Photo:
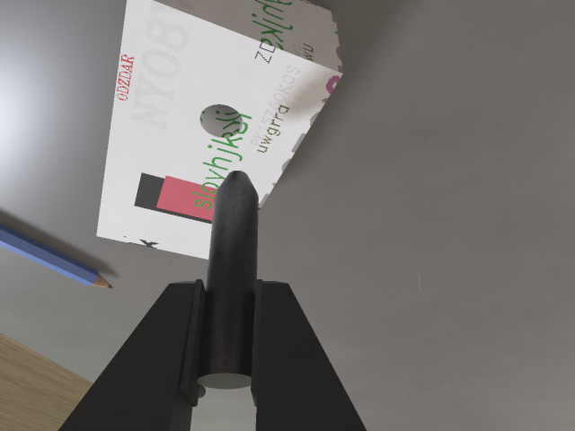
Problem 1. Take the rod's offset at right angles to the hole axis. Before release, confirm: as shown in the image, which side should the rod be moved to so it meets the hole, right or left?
Left
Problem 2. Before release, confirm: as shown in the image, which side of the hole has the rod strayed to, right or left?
Right
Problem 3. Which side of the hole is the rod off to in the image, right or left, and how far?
Right, 5 mm
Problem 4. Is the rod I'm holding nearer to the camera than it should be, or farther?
It's farther than it should be.
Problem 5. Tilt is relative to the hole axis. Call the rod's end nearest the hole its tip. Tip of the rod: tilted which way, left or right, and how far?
2° to the left
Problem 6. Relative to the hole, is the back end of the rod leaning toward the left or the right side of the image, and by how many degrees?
Toward the right side, 2 degrees
